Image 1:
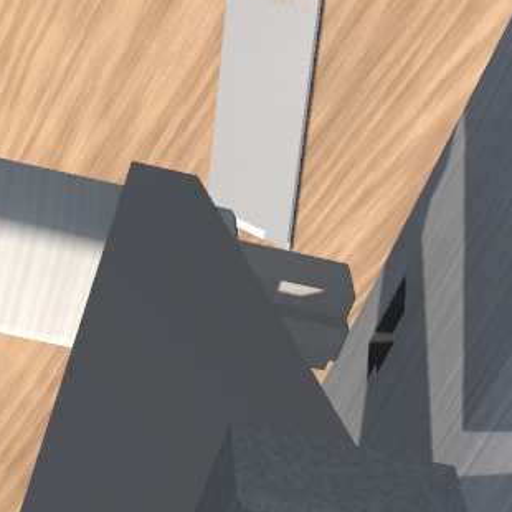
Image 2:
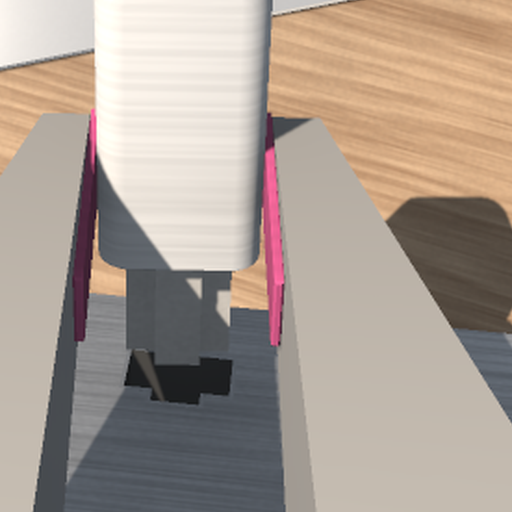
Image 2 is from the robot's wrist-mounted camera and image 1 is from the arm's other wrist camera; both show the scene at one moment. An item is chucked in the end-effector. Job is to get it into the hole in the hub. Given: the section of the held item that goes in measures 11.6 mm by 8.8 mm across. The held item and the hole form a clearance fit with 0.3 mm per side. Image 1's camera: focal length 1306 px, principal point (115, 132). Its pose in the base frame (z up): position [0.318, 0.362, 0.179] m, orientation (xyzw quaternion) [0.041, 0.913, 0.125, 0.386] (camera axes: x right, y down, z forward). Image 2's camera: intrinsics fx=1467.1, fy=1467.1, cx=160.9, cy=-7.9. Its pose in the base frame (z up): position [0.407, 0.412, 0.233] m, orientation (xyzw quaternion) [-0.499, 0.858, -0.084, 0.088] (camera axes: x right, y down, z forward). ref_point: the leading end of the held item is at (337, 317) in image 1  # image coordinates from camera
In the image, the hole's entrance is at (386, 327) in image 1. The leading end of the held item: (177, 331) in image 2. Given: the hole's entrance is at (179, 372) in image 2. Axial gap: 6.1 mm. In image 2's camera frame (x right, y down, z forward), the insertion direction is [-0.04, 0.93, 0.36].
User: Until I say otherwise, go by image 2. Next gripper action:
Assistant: Swing the item's tail end 9° to the far side, pivoting on its tip. Twist it 5° clockwise, as seen from its tail end. Move the item 1 mm to the far side. Then push it straight in.
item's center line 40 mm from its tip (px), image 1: (16, 248)
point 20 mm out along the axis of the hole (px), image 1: (231, 274)
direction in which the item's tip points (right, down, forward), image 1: [0.97, 0.22, 0.10]
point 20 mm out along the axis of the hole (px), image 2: (187, 223)
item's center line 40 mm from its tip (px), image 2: (182, 37)
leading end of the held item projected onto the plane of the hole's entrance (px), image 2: (175, 376)
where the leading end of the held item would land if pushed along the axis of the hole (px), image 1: (385, 333)
